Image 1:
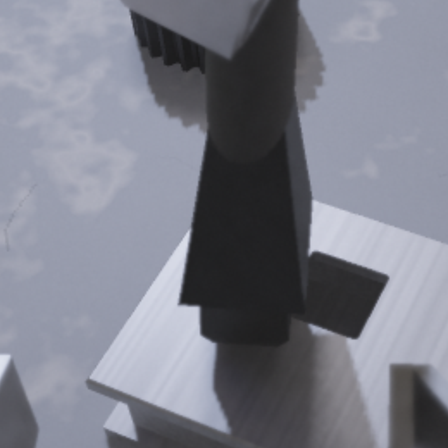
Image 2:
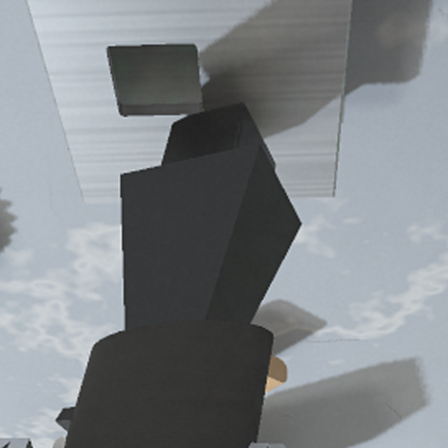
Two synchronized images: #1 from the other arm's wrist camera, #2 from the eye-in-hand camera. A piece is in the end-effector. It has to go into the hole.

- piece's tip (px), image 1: (248, 319)
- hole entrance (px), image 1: (334, 293)
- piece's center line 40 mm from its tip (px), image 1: (252, 45)
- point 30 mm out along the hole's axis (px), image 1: (330, 128)
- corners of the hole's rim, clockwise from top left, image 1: (313, 249), (391, 275), (357, 341), (276, 312)
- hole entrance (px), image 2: (156, 81)
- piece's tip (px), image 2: (227, 133)
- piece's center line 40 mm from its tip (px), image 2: (169, 385)
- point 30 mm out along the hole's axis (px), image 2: (146, 270)
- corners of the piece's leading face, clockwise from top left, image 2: (184, 115), (243, 101), (269, 150), (212, 162)
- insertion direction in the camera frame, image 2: [-0.02, -0.87, 0.49]
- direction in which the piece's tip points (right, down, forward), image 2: [0.15, -0.86, 0.49]
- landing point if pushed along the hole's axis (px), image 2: (227, 127)
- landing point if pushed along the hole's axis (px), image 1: (248, 323)
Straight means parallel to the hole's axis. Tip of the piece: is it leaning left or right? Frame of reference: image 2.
Right.
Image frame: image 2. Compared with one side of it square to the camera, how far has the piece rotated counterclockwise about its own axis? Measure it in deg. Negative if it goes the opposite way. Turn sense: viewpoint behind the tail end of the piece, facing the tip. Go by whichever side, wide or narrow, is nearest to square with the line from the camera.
35
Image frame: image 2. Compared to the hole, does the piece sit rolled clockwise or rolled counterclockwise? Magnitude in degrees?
counterclockwise, 22°
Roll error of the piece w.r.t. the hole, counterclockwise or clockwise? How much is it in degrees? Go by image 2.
counterclockwise, 22°
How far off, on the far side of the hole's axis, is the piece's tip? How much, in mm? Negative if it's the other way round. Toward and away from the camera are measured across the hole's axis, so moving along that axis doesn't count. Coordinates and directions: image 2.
7
